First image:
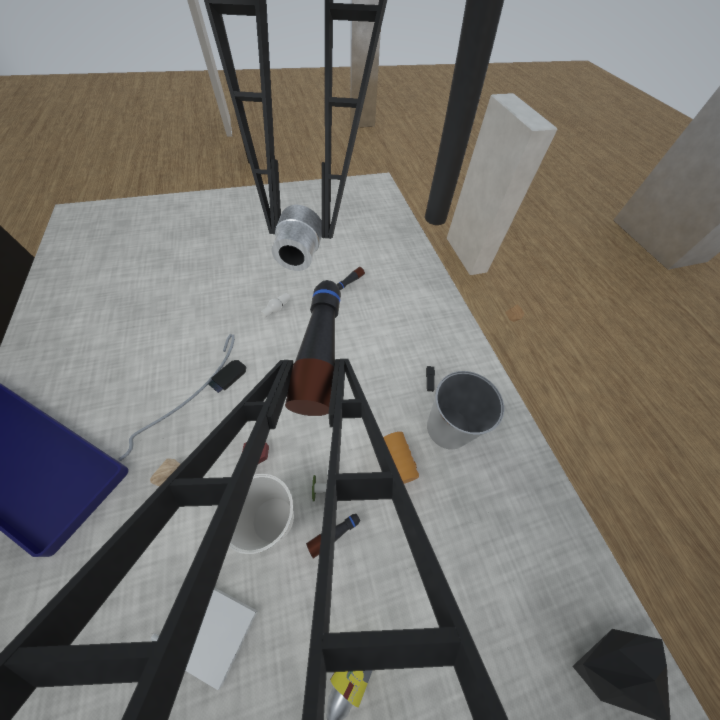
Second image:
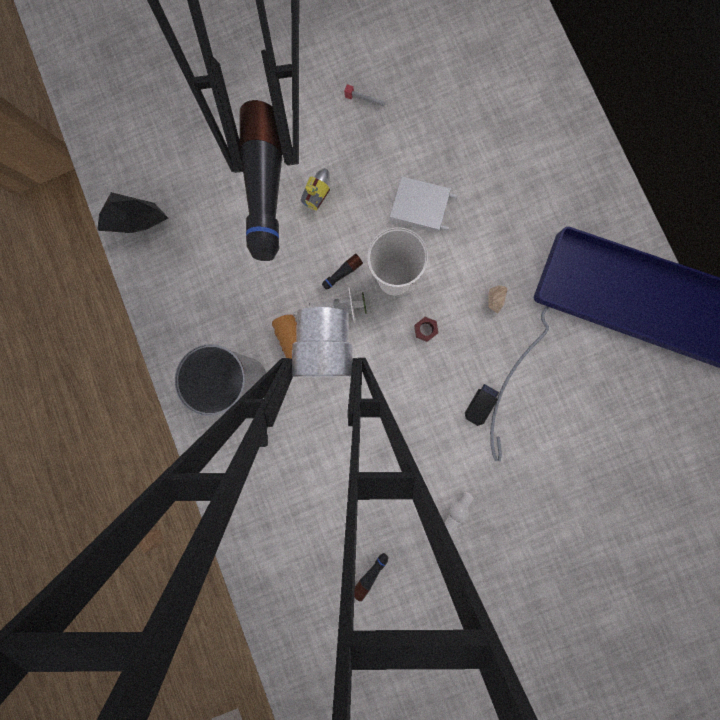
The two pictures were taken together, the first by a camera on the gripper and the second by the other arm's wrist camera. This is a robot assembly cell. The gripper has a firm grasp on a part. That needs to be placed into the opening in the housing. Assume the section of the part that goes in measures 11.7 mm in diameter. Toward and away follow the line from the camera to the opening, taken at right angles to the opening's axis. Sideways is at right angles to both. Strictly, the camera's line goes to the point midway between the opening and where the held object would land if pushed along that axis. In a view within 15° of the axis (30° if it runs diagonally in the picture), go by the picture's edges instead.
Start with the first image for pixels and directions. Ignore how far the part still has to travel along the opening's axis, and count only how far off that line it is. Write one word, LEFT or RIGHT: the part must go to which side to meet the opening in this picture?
LEFT

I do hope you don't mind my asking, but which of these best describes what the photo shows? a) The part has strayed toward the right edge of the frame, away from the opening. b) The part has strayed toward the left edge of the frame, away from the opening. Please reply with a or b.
a

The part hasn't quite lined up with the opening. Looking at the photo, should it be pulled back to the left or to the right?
It should be pulled back to the left.

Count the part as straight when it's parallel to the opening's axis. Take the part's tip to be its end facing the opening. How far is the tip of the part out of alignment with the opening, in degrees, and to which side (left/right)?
2 degrees, left

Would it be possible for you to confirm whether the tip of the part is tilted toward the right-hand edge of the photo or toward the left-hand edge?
It is tilted toward the left-hand edge.

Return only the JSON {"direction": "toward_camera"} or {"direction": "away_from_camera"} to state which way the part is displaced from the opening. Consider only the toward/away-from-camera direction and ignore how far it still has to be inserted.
{"direction": "toward_camera"}

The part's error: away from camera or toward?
Toward the camera.
